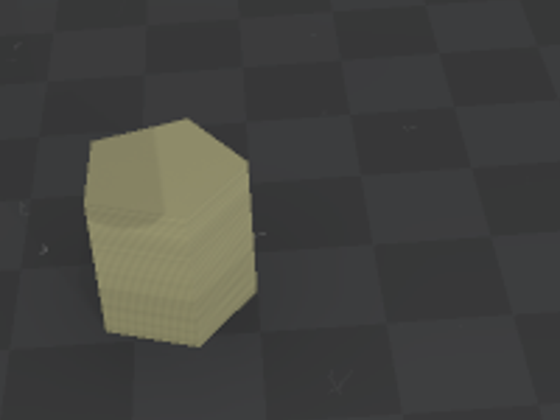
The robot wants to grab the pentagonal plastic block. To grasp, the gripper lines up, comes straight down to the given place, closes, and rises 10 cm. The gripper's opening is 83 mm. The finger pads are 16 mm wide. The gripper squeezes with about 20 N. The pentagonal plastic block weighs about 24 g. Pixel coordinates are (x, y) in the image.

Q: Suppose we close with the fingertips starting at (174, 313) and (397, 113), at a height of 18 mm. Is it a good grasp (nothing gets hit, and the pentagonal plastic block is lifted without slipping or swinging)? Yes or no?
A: No
